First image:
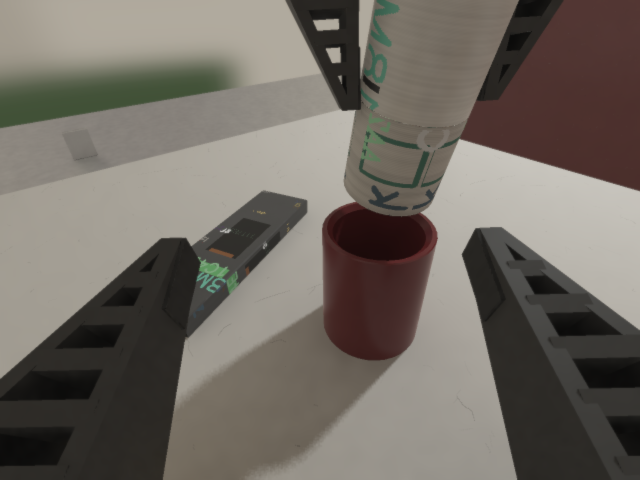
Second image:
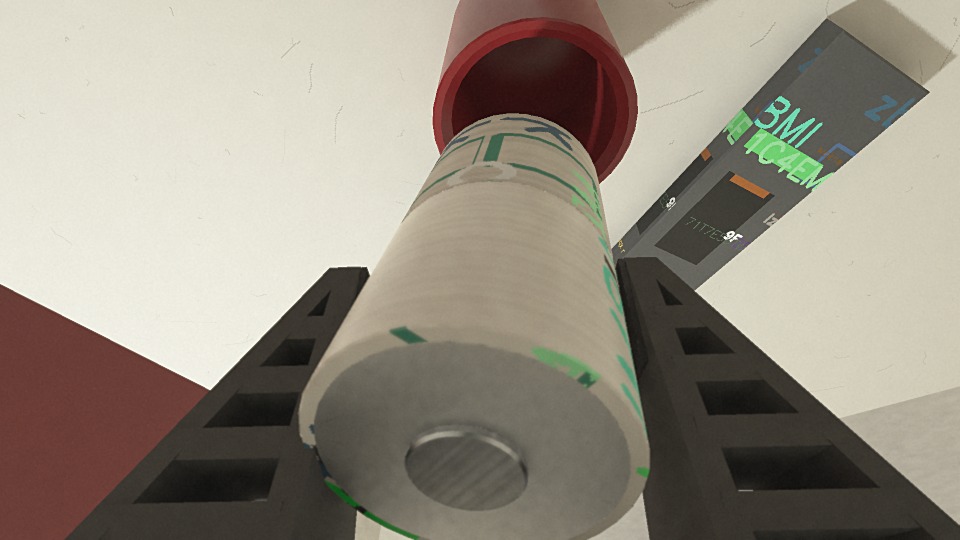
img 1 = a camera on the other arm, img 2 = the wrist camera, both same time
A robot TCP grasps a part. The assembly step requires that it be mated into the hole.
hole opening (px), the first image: (378, 227)
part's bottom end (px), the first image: (388, 186)
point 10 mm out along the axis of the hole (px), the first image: (381, 203)
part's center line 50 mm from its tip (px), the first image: (433, 31)
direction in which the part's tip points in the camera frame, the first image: [-0.09, 0.69, 0.72]
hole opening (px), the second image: (533, 127)
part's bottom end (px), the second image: (513, 197)
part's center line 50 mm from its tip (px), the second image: (481, 379)
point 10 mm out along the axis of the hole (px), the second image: (536, 152)
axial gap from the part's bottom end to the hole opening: 12 mm
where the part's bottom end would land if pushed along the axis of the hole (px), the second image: (512, 164)
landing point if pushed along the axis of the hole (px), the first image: (385, 214)
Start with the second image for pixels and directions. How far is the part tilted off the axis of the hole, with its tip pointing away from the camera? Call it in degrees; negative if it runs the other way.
11
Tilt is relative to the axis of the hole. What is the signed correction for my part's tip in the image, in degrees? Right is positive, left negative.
-4°
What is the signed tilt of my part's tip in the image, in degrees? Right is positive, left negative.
4°
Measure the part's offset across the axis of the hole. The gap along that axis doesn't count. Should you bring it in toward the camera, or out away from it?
In toward the camera
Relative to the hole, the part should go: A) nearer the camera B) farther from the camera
A
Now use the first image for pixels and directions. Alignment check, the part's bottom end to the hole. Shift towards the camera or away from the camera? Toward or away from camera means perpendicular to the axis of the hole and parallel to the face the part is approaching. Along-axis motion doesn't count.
towards
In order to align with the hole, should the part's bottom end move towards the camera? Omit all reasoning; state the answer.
yes
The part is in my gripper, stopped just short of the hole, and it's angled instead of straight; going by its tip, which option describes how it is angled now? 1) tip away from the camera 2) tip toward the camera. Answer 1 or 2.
1
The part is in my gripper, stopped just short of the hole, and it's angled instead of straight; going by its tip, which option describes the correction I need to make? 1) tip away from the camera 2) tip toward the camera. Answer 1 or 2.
2
